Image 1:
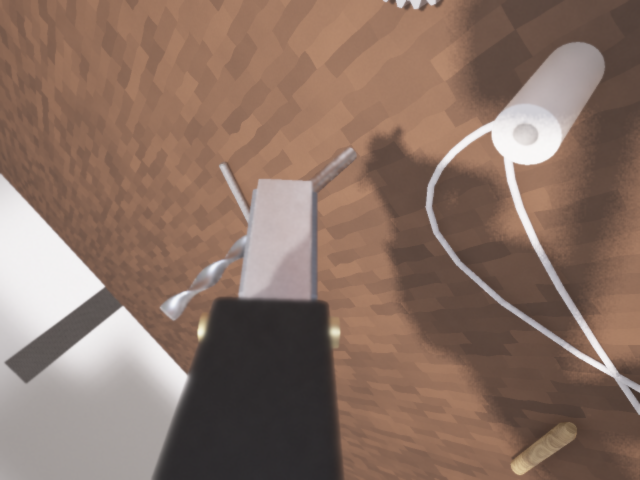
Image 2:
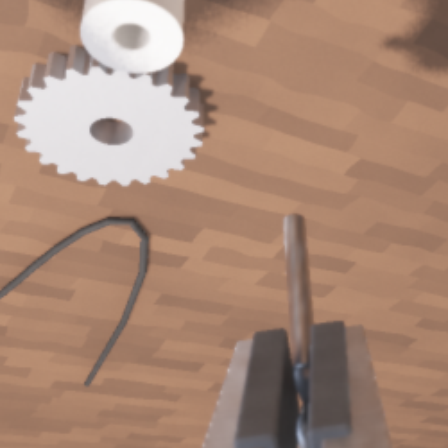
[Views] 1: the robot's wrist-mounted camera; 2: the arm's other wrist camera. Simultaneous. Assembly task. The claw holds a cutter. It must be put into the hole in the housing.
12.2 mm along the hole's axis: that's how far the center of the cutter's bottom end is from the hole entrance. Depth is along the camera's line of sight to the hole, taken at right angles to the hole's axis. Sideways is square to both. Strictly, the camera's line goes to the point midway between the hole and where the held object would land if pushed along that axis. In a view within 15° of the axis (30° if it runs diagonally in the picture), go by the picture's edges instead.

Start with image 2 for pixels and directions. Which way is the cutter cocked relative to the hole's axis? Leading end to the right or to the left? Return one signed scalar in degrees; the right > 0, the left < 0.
0
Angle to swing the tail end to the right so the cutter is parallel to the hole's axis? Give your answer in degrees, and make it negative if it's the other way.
0
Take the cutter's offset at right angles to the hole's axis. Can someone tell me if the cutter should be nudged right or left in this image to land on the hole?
It should be nudged left.
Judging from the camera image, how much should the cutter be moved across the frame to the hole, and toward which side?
28.0 mm toward the left
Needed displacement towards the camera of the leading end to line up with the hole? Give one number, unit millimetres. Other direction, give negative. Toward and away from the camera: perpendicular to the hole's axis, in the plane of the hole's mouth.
34.6
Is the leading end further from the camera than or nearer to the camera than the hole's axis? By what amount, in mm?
34.6 mm further
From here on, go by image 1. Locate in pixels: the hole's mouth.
(524, 135)
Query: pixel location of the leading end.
(351, 153)
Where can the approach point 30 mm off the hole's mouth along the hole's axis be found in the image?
(474, 203)
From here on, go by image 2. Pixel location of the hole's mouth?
(132, 37)
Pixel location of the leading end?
(294, 218)
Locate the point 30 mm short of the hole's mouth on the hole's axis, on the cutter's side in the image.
(117, 186)
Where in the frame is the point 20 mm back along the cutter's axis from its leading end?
(301, 311)
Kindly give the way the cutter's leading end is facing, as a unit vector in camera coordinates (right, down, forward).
[-0.10, -0.78, 0.61]
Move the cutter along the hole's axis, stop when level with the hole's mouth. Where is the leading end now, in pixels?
(290, 169)
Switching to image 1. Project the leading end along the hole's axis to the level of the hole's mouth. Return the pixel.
(373, 134)
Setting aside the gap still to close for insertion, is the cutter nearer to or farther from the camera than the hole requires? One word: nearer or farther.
farther
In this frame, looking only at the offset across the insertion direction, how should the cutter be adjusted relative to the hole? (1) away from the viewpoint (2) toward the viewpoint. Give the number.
2
